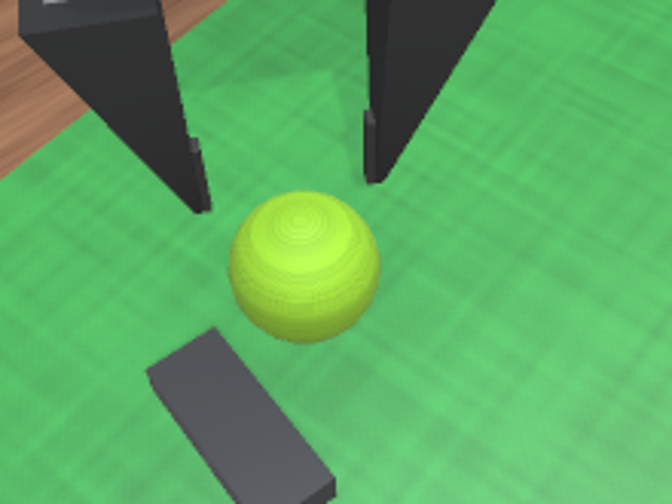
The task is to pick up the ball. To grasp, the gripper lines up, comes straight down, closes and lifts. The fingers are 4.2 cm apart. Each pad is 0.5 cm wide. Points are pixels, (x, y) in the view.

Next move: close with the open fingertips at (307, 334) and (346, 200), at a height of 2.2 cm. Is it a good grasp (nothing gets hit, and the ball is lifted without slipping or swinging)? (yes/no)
yes
